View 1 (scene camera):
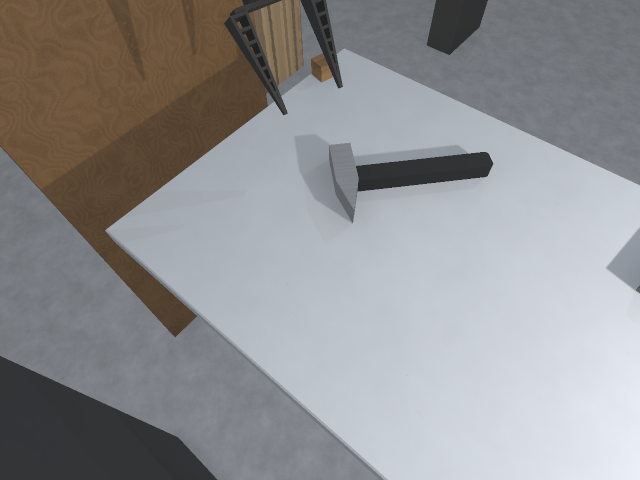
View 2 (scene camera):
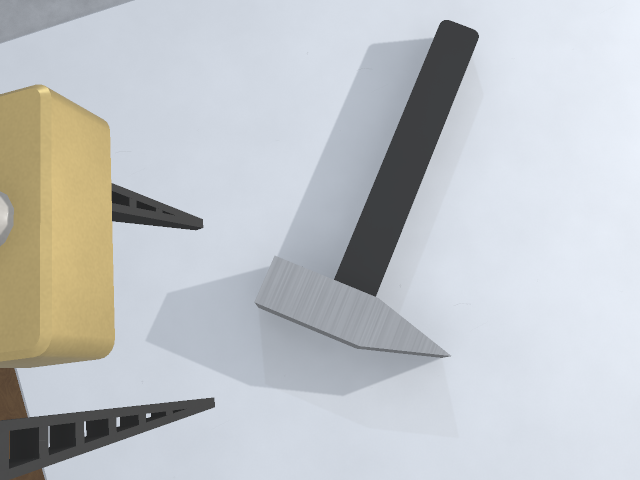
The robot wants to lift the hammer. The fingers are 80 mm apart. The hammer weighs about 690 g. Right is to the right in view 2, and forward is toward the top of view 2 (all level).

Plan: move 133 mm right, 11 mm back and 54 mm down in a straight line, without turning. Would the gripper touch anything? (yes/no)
no
